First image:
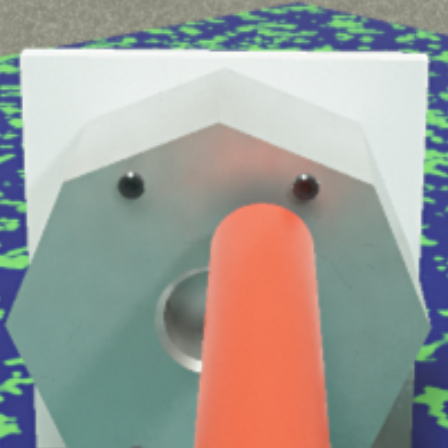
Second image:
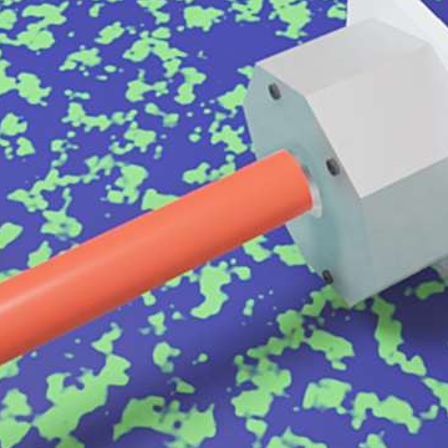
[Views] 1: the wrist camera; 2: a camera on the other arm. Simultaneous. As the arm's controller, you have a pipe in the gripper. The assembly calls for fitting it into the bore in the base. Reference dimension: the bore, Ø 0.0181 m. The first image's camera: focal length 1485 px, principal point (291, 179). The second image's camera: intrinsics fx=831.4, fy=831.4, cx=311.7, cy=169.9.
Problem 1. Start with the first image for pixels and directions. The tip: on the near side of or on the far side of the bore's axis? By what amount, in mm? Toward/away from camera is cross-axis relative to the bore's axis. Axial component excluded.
Near side, 16.4 mm
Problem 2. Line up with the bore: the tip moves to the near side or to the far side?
Far side
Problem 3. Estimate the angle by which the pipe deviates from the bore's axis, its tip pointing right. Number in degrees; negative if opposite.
0
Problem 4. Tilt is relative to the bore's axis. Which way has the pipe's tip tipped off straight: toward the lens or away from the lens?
Toward the lens, by 2°.
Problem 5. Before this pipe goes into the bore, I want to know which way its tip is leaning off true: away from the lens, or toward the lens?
Toward the lens
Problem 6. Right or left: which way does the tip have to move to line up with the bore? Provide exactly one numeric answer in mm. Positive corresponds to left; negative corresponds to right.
+7.9
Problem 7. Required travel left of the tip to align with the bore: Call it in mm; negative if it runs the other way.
+7.9
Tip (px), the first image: (262, 252)
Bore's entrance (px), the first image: (213, 320)
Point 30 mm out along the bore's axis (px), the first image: (207, 396)
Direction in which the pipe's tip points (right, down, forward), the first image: [-0.02, -0.35, 0.94]
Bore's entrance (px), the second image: (302, 184)
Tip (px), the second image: (295, 180)
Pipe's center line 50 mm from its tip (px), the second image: (118, 266)
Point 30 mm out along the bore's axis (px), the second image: (208, 227)
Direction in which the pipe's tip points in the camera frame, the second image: [0.86, -0.42, 0.30]
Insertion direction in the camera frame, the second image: [0.86, -0.39, 0.32]
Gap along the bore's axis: 7.3 mm
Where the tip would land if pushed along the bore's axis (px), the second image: (319, 169)
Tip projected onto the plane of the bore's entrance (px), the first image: (262, 237)
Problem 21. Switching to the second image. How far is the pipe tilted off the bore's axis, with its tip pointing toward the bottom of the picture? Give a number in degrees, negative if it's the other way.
-1
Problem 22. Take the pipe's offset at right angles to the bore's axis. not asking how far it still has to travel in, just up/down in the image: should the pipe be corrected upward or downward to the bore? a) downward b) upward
a
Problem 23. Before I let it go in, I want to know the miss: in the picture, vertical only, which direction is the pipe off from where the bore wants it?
Up
